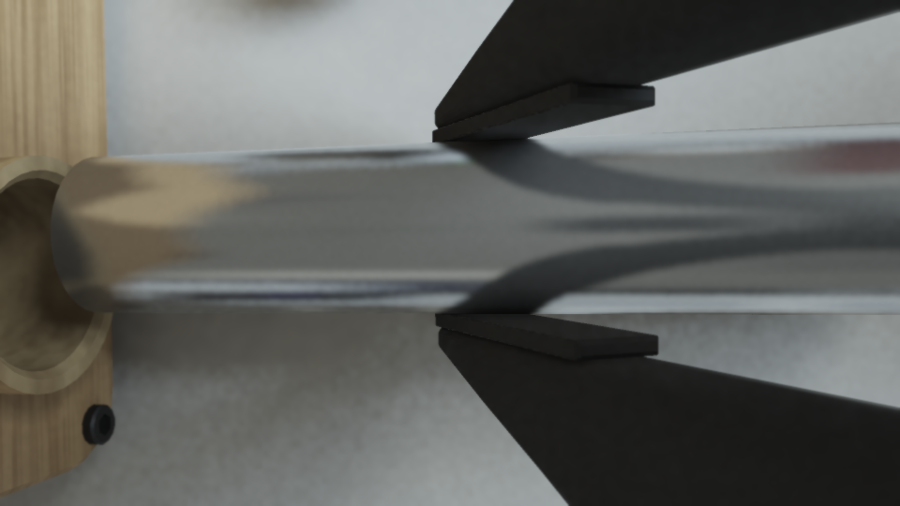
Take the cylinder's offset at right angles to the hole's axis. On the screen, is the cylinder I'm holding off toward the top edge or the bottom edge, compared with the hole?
top

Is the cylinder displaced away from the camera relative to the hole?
Yes

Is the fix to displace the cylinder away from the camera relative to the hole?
No
